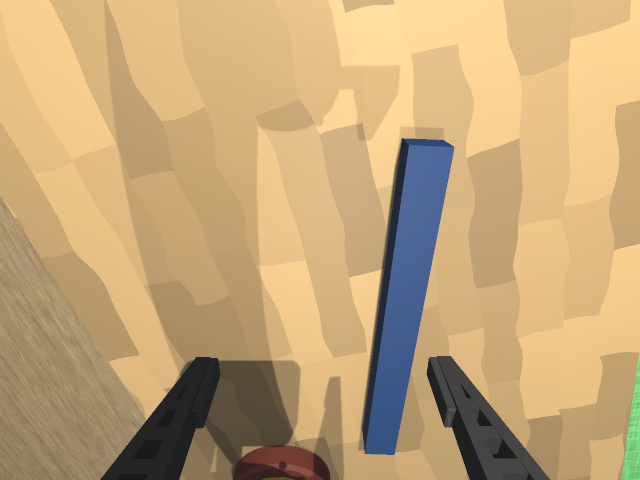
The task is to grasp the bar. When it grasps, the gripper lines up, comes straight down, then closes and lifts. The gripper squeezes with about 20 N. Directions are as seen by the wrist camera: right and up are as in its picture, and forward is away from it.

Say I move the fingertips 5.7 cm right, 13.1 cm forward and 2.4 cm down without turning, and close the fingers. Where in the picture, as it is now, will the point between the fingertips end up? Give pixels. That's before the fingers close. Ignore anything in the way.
(409, 336)

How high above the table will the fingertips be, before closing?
2.8 cm

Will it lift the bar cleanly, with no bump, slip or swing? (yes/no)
no

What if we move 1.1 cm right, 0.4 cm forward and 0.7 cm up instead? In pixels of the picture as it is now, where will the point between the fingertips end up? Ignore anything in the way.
(356, 339)

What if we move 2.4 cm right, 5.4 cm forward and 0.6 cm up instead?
(374, 312)

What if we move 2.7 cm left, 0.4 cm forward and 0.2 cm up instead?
(237, 354)

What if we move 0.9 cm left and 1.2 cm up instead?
(293, 326)

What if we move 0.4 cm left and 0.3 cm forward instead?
(309, 362)

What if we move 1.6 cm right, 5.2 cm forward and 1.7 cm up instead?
(358, 288)

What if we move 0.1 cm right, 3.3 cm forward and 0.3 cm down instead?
(325, 345)

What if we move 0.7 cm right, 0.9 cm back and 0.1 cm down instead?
(348, 380)
